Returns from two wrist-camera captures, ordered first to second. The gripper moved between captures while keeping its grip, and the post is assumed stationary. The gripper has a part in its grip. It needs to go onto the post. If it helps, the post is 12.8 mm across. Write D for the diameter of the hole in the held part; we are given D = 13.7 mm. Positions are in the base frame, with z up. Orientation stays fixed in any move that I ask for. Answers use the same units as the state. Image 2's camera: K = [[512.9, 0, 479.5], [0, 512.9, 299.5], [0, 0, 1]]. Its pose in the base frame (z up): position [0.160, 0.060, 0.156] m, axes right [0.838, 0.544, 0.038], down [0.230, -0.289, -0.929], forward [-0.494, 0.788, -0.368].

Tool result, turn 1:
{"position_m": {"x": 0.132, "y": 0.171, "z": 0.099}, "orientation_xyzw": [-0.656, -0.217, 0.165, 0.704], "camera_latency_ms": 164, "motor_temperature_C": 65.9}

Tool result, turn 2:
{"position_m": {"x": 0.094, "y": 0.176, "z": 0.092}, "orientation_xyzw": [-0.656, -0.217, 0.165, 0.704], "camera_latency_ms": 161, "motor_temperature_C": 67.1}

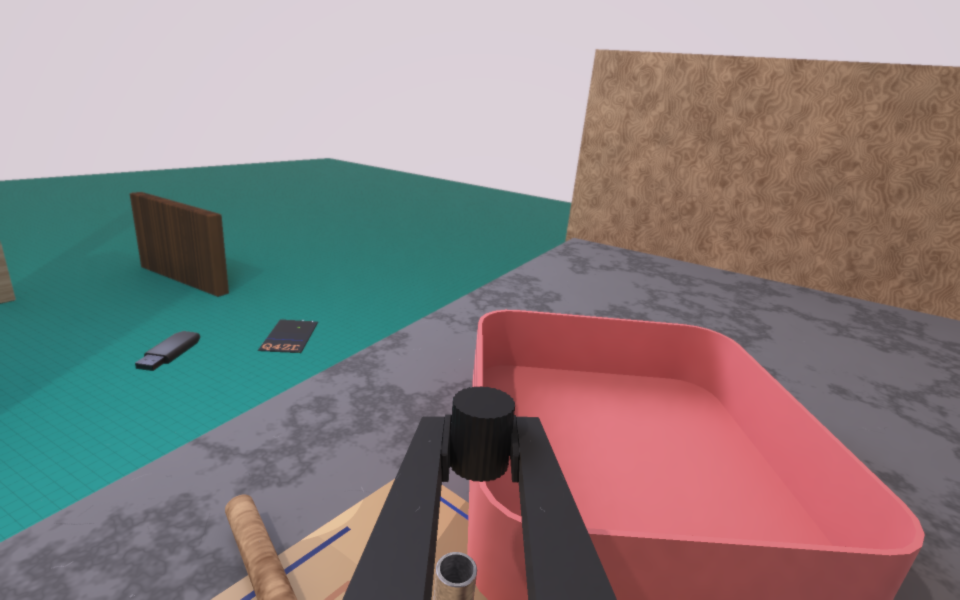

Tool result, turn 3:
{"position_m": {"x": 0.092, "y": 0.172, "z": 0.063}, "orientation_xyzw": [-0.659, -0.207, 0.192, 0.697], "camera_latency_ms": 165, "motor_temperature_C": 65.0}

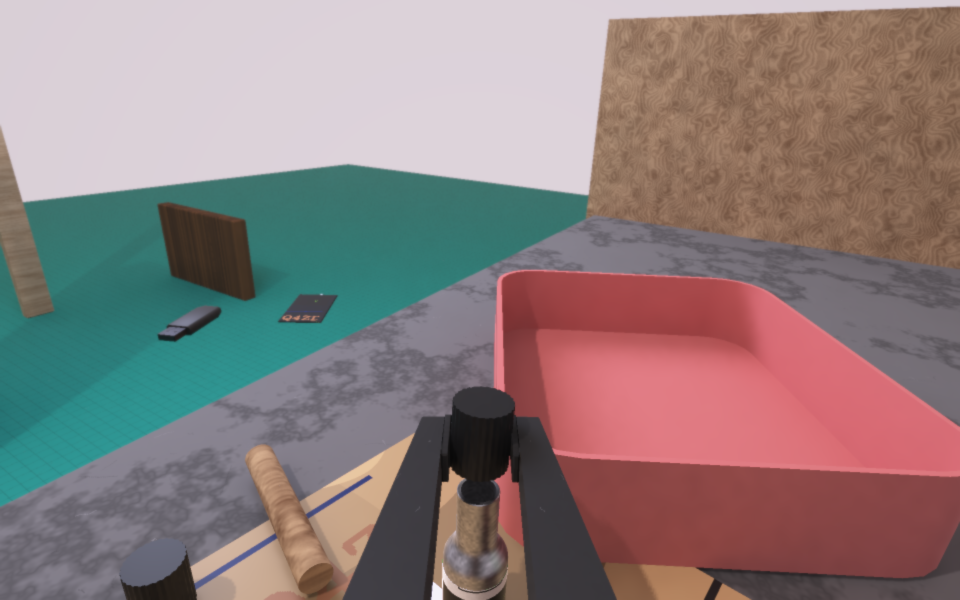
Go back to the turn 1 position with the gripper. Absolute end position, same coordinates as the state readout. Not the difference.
{"x": 0.132, "y": 0.171, "z": 0.099}

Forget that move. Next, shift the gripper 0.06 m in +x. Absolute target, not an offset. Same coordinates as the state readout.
{"x": 0.152, "y": 0.172, "z": 0.063}

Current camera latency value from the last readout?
165 ms
